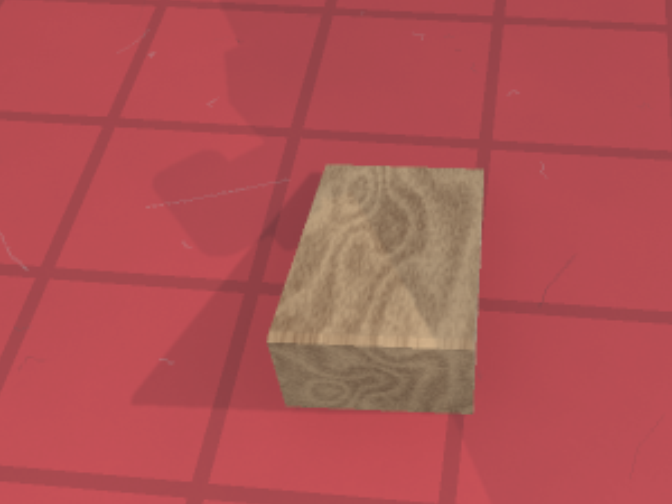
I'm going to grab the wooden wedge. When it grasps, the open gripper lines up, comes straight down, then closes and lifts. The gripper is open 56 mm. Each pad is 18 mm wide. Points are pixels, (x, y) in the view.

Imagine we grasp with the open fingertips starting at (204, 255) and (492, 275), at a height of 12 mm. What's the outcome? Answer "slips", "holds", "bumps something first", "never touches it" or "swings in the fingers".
holds
